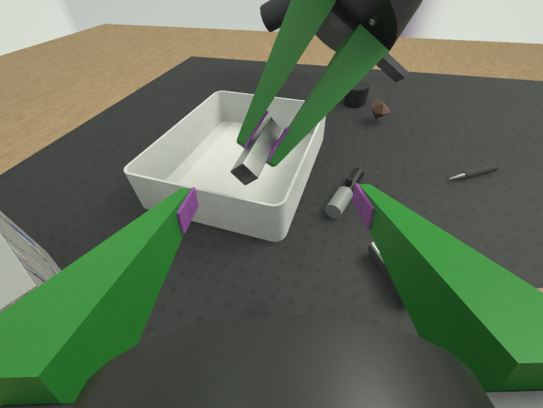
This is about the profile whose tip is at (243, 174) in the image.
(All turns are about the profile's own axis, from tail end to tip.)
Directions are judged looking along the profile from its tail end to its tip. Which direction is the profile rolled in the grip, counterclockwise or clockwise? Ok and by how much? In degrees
15 degrees counterclockwise
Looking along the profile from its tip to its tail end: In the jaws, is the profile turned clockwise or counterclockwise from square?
clockwise
